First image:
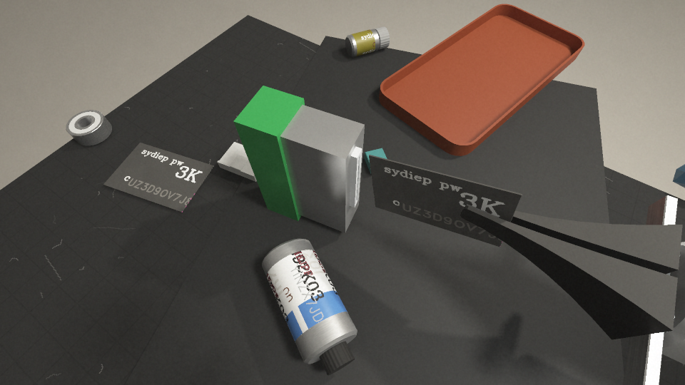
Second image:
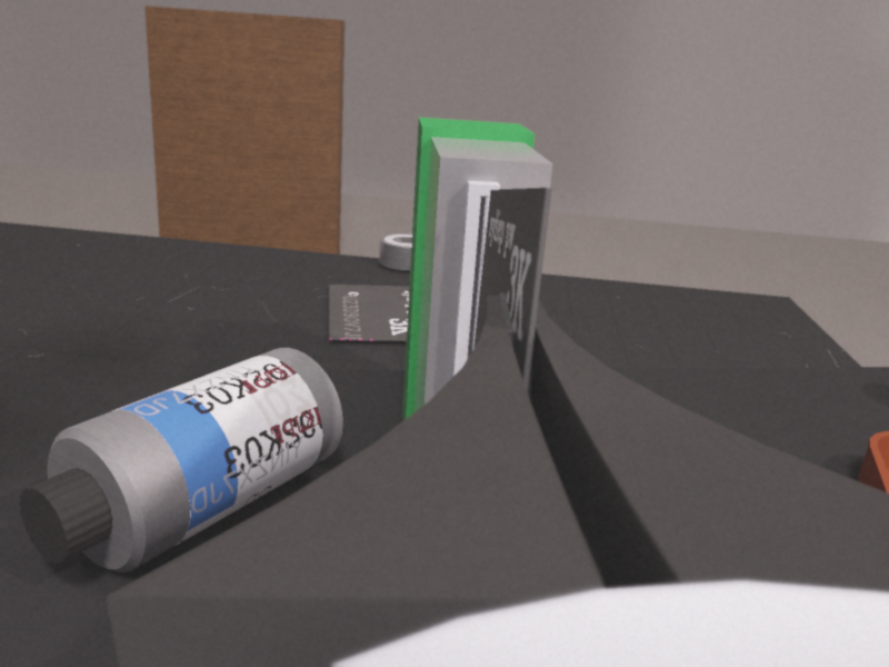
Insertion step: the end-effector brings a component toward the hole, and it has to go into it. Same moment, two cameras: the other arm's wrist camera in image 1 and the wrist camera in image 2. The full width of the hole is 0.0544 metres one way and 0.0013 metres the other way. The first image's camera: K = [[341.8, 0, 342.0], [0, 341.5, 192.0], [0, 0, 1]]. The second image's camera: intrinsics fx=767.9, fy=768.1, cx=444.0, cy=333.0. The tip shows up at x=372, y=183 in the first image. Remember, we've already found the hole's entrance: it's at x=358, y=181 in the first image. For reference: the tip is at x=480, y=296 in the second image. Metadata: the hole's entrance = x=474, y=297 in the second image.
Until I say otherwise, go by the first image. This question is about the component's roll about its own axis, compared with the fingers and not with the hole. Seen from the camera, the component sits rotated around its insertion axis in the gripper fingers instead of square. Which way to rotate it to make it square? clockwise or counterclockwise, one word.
counterclockwise
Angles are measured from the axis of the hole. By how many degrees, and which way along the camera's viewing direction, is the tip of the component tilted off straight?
10° away from the camera
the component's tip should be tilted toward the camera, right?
yes
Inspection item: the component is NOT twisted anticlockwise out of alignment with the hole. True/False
True
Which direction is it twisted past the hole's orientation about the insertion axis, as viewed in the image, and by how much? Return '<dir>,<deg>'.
clockwise,2
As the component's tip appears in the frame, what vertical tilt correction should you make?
Tip tilted up
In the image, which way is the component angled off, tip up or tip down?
Tip down
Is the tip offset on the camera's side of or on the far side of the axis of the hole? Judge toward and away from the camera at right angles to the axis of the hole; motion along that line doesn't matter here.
Camera's side
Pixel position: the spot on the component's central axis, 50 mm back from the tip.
x=447, y=204
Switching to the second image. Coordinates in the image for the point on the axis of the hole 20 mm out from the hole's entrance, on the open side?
x=483, y=322
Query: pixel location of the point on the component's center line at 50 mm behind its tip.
x=501, y=330
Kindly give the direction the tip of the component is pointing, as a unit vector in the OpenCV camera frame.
[-0.03, -0.18, 0.98]
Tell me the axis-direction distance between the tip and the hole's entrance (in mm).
10.3 mm
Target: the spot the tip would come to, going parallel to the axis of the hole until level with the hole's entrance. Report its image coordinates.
x=476, y=284
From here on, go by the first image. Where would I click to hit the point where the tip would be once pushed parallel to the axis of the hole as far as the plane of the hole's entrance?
x=358, y=178
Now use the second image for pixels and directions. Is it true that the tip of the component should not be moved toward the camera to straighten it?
No
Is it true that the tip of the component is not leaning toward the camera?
Yes
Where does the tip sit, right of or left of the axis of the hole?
Right
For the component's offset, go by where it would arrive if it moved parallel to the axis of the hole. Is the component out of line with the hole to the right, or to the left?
right
